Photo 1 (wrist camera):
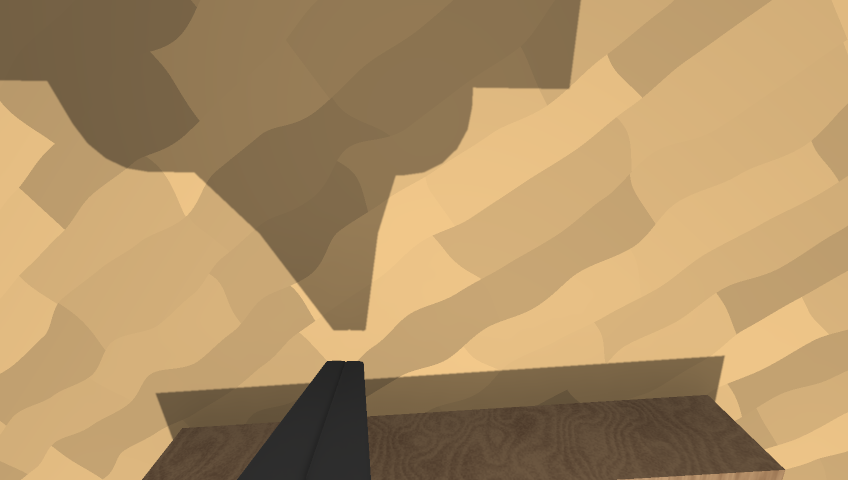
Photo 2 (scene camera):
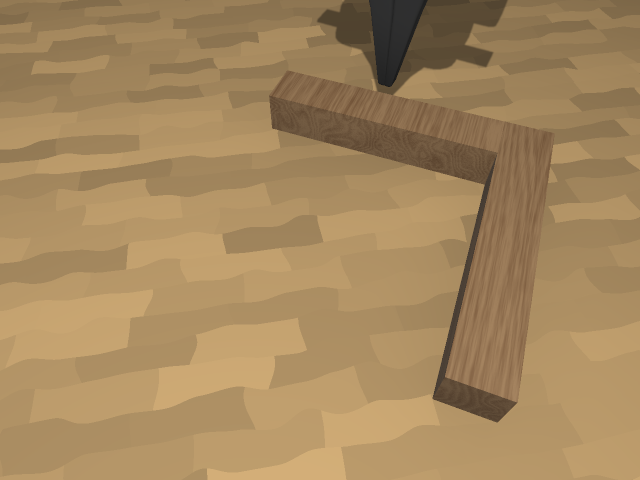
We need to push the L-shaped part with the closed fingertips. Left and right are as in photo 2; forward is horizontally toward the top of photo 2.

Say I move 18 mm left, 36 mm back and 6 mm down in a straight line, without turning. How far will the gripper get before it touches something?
About 23 mm
